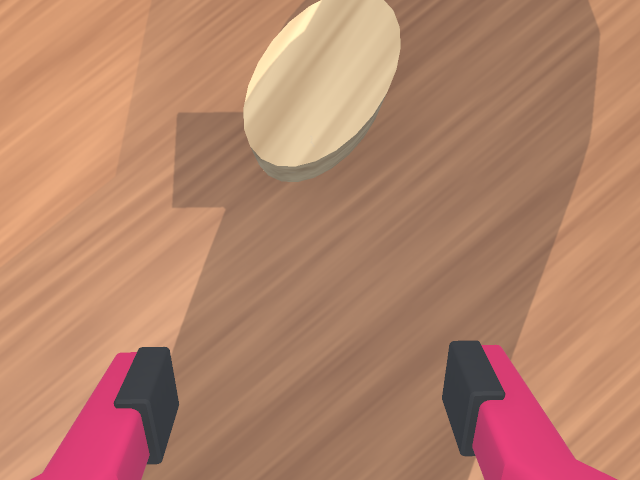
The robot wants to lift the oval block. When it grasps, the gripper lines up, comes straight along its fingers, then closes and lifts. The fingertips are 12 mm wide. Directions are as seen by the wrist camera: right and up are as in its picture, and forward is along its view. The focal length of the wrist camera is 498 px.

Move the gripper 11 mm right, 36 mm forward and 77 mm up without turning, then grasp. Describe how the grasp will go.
The fingers miss it, and close on air.

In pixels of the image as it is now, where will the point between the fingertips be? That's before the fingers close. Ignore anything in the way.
(355, 51)

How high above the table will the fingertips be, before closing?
35 mm

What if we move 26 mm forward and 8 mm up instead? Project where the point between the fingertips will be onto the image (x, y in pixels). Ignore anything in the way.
(312, 312)

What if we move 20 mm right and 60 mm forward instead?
(376, 322)

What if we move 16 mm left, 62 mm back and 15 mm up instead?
(69, 401)

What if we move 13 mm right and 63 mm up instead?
(378, 54)

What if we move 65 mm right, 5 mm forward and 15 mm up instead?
(623, 293)
